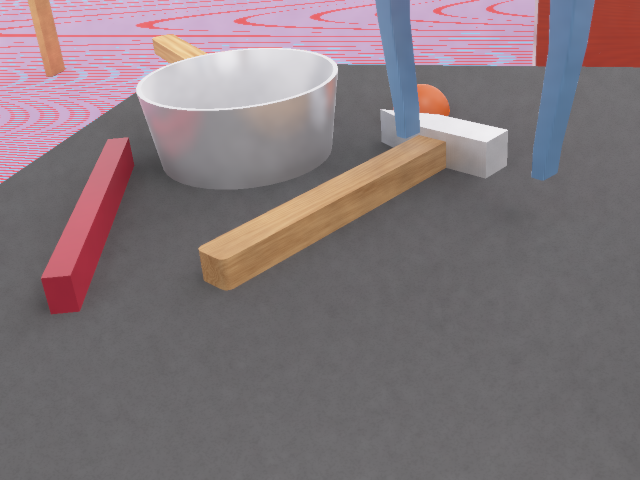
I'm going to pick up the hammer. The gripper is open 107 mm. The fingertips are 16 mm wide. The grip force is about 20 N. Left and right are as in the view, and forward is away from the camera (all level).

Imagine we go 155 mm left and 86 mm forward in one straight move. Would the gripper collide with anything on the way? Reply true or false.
true
